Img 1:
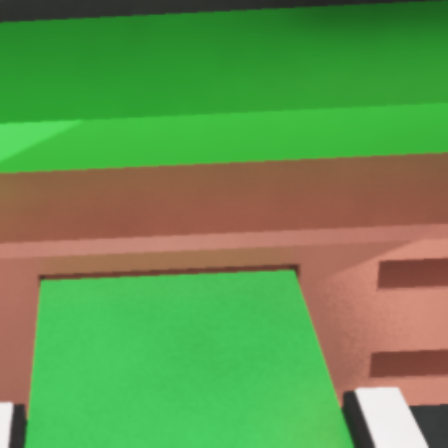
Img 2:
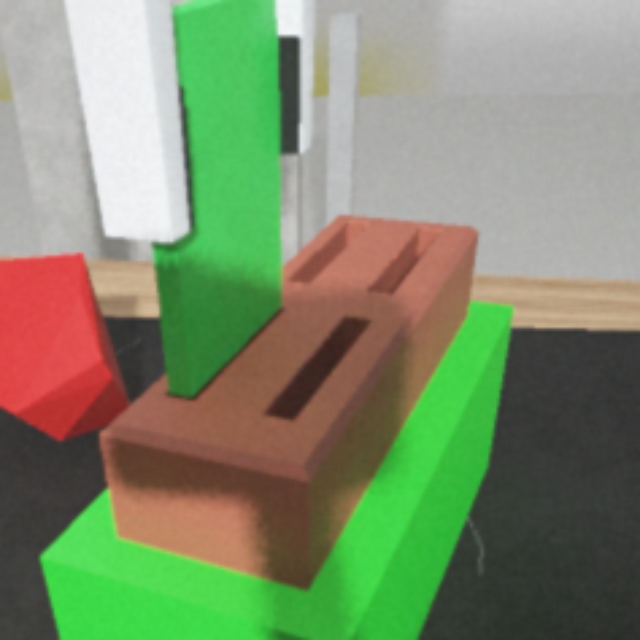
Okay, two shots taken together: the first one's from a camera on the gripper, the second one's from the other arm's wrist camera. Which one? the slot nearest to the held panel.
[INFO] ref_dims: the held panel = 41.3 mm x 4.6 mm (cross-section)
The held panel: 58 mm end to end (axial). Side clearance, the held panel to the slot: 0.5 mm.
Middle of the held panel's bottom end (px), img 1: (167, 286)
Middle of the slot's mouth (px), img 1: (169, 285)
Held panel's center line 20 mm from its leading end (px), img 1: (177, 372)
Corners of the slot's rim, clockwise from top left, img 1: (39, 276), (298, 265), (297, 293), (42, 304)
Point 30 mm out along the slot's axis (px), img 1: (186, 425)
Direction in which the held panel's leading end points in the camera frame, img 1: [0.01, -0.39, 0.92]
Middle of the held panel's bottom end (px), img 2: (230, 346)
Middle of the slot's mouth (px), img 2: (231, 346)
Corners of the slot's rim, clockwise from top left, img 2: (165, 394), (261, 303), (286, 306), (193, 400)
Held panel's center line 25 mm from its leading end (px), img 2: (222, 217)
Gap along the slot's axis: 0.2 mm
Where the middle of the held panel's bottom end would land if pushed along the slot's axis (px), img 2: (230, 347)
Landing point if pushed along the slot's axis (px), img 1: (167, 285)

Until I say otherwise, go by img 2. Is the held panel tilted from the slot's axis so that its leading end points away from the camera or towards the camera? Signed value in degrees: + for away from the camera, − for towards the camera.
0
